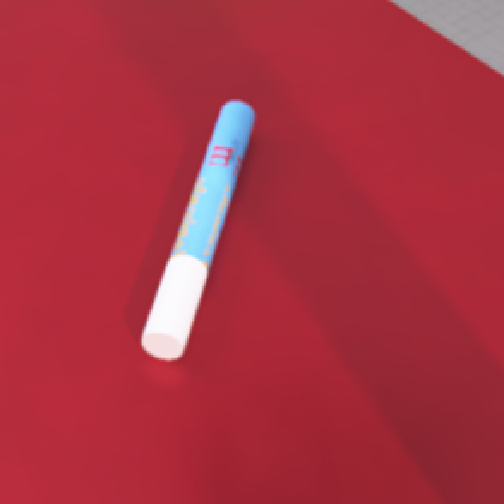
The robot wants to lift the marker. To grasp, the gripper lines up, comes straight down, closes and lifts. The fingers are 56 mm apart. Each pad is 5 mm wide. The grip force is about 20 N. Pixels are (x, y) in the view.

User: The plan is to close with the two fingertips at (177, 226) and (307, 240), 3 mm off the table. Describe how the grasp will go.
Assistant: It's held firmly, and lifts cleanly.
